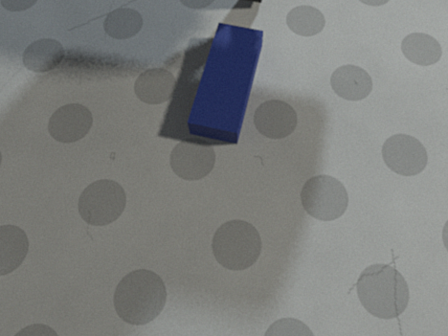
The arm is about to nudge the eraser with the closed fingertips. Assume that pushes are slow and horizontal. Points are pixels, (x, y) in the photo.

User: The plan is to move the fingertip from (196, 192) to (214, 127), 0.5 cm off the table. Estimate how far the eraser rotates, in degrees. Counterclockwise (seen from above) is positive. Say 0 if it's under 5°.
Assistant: 0
